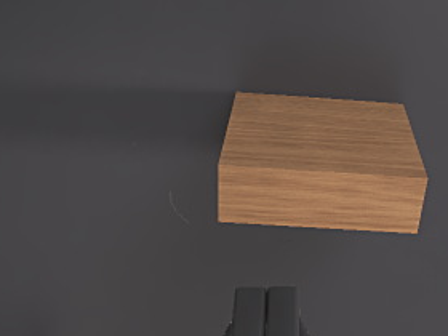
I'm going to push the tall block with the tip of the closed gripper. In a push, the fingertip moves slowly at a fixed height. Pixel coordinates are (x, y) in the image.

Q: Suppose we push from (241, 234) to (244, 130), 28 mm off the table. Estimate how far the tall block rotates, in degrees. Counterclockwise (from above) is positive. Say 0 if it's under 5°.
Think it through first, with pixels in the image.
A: In the image, it goes mostly up.
The center of mass is at (319, 157).
The push's line passes left of the center of mass.
Pushing up, left of the center of mass, turns it clockwise.
Answer: -34
